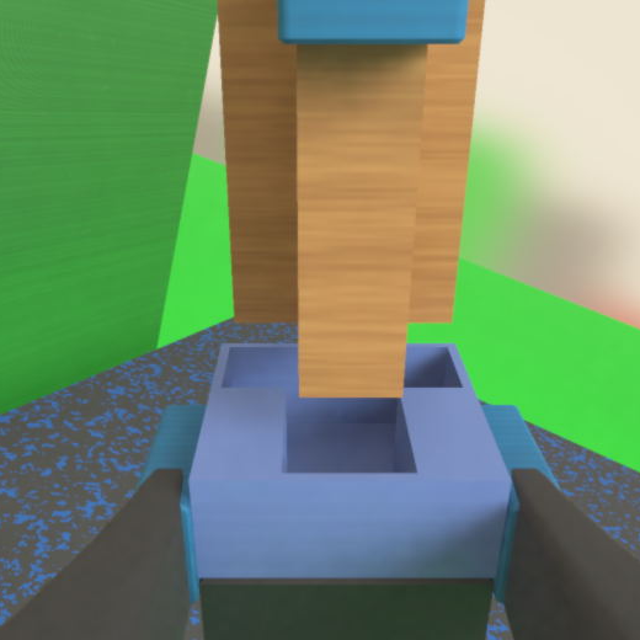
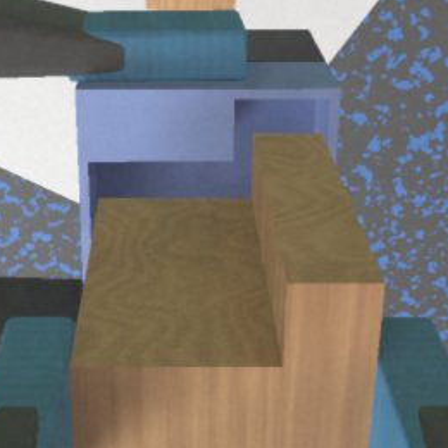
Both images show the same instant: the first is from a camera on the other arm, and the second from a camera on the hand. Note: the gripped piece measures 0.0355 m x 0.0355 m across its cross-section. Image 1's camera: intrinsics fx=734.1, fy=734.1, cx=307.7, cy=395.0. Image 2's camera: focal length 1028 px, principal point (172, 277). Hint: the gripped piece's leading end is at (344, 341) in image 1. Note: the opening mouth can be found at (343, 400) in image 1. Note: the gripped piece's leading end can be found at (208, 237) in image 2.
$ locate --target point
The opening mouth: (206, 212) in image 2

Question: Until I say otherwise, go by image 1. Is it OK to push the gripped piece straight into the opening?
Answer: Yes. It's lined up and straight, so slide it straight in.
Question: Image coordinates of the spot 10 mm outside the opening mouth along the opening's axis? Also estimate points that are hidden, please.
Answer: (344, 344)
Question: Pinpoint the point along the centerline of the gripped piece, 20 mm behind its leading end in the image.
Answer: (348, 212)
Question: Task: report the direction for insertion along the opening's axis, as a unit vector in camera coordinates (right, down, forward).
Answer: [0.00, 0.87, 0.49]
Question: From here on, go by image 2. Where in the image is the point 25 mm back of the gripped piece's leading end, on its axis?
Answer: (213, 308)
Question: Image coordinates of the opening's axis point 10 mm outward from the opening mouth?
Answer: (207, 235)
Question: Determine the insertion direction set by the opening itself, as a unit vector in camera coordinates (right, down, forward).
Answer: [0.00, -0.44, 0.90]
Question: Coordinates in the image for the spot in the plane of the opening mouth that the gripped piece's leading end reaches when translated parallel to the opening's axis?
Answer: (206, 212)
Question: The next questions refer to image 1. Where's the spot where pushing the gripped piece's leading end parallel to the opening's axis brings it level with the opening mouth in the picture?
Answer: (343, 400)
